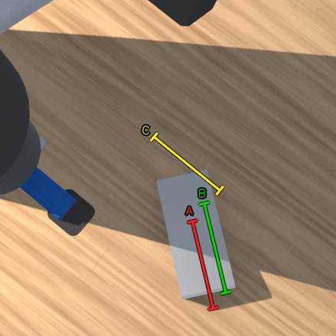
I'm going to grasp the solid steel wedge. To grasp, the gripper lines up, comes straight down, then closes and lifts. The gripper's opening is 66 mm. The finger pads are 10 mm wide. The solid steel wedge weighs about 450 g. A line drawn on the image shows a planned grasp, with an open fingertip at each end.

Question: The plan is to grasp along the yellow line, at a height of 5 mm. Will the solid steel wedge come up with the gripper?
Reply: No
